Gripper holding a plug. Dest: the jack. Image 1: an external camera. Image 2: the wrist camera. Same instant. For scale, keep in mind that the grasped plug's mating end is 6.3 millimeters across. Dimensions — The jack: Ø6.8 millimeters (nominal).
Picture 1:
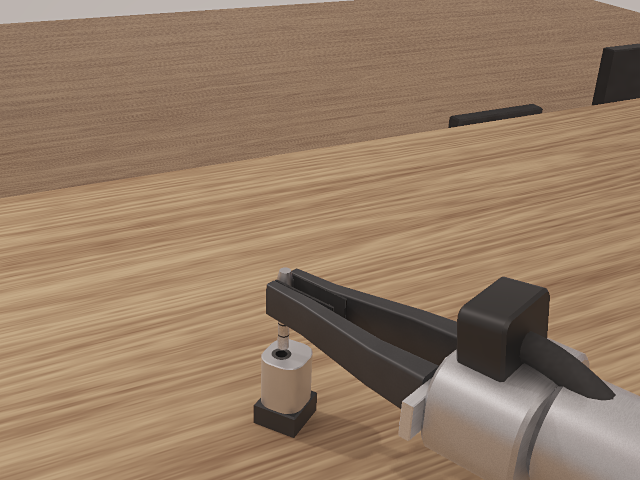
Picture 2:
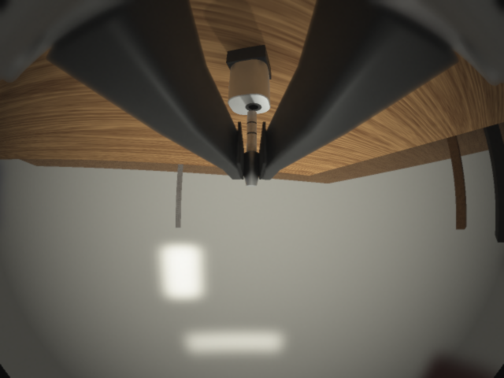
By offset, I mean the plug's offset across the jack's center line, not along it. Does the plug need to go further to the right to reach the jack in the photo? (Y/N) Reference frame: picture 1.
N
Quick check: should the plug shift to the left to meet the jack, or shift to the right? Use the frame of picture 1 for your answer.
It should shift to the left.
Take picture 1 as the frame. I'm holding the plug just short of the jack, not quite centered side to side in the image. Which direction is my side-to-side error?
Rightward.
